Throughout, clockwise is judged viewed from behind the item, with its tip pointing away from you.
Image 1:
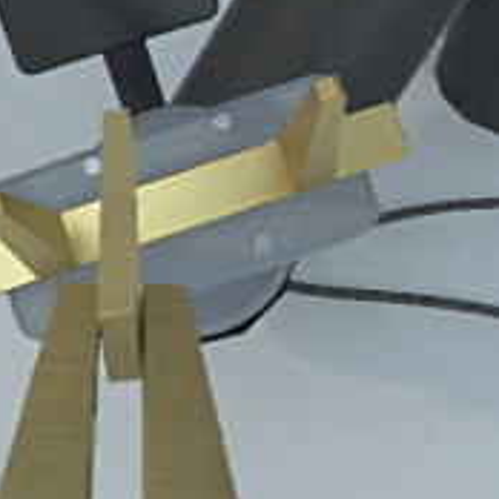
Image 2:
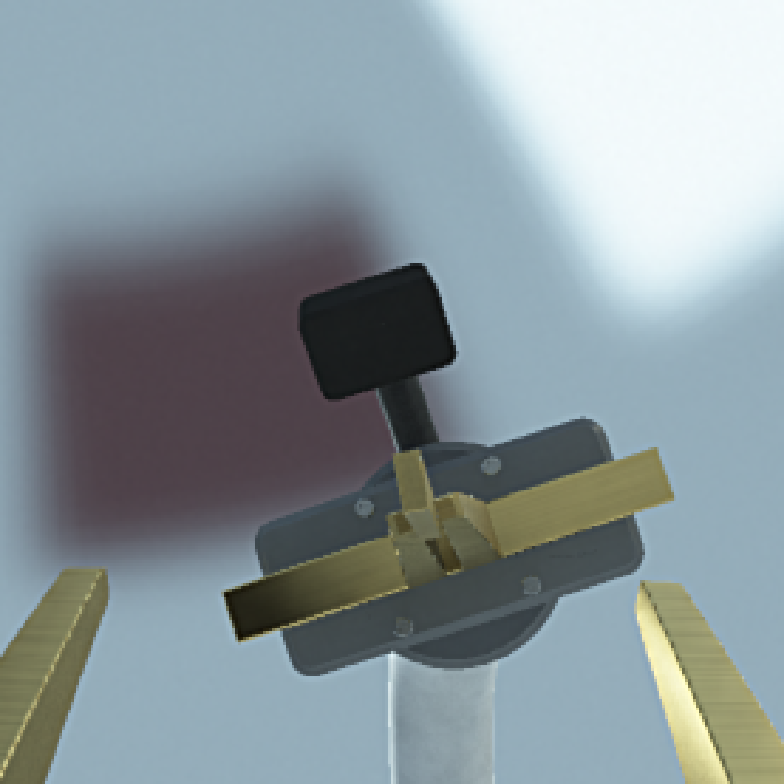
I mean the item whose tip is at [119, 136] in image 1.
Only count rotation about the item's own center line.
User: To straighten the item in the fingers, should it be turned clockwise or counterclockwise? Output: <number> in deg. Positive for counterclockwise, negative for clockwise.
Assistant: -8
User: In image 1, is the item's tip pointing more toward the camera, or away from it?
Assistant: away
